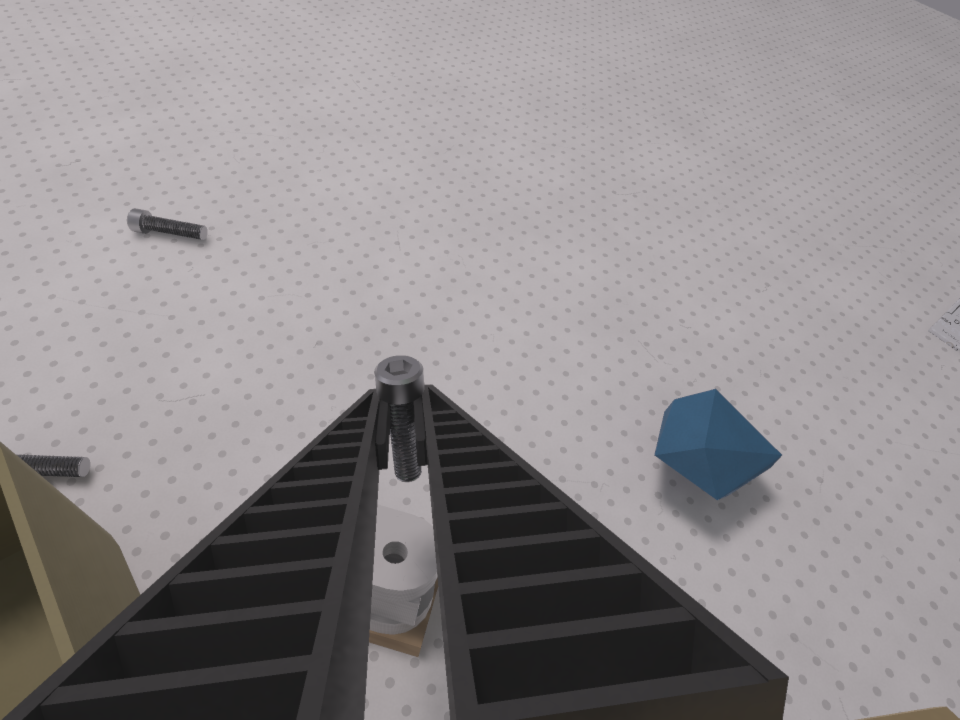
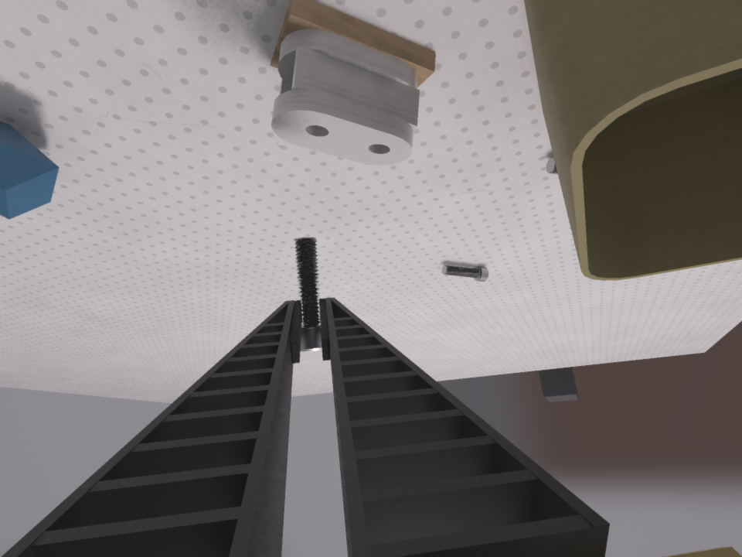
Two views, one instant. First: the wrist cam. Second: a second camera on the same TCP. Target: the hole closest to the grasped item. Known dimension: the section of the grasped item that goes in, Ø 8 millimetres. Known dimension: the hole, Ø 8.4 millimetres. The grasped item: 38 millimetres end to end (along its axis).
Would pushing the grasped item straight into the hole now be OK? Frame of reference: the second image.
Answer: No. Tilt the grasped item's tail end 9.8 degrees left and 3.6 degrees to the near side, pivoting on its leading end. Move the grasped item 1.3 mm to the near side. Then push it straight in.
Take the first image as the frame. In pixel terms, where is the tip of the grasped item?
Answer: x=408, y=473
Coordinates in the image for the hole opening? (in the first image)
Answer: x=395, y=552
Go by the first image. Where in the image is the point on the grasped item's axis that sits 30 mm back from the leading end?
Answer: x=400, y=392
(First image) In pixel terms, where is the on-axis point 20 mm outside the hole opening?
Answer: x=401, y=516
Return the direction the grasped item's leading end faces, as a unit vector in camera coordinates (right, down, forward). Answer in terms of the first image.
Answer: [-0.01, 0.82, 0.58]
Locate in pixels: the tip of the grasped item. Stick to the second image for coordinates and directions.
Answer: x=305, y=238
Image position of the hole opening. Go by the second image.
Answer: x=317, y=131
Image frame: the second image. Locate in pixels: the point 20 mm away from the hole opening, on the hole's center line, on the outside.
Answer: x=311, y=184
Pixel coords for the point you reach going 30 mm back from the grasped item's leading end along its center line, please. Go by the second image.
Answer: x=311, y=325
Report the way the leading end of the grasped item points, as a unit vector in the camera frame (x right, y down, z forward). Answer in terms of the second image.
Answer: [-0.08, -1.00, 0.05]
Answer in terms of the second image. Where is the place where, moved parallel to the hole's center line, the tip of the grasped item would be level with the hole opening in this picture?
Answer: x=316, y=132
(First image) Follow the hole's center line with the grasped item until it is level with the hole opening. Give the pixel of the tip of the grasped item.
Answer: x=395, y=548
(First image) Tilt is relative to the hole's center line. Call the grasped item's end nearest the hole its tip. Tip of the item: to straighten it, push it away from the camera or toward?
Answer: Away
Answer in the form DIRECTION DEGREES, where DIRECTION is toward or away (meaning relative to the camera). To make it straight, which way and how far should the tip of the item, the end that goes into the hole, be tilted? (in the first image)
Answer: away 2.7
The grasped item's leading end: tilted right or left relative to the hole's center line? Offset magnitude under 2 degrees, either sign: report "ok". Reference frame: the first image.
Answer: Right
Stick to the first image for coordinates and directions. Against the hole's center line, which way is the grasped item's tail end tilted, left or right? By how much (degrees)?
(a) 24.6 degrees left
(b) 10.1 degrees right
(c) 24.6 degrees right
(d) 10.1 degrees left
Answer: d
